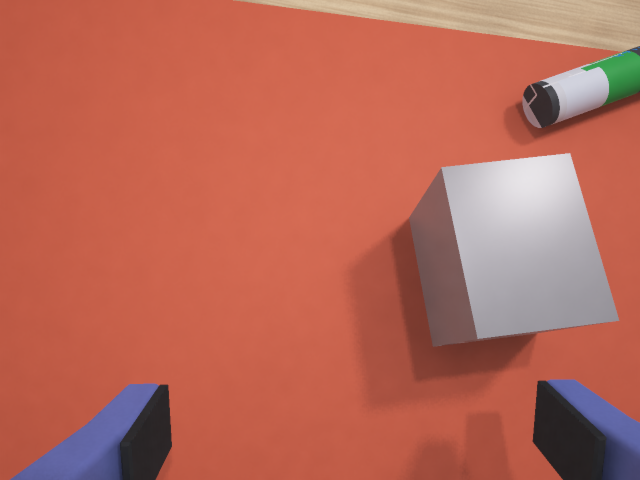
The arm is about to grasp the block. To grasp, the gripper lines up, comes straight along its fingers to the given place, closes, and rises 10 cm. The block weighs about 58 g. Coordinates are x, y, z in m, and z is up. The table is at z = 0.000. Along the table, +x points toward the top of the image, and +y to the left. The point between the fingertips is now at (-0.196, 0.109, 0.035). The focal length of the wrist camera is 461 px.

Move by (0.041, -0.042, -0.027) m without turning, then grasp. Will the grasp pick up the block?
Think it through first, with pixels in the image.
Open fingertips: (340, 269) and (609, 268)
Their height above the table: 0.008 m
Way in: clear.
The fingers overlap it by 0.040 m from their tips.
Width at the pads: 0.035 m
Once gripped, the pads press on it head-on.
Weight: about 58 g
Center of mass: (494, 259)
The pads can hold that.
Answer: Yes
